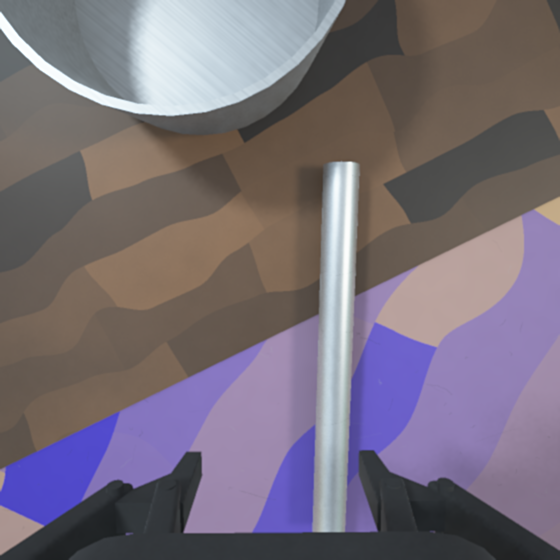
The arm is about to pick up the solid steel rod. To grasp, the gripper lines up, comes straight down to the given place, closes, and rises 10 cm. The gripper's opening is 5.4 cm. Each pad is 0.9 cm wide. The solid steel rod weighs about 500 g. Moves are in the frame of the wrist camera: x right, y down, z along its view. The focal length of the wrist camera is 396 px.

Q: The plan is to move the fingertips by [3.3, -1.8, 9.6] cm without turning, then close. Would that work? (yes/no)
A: yes
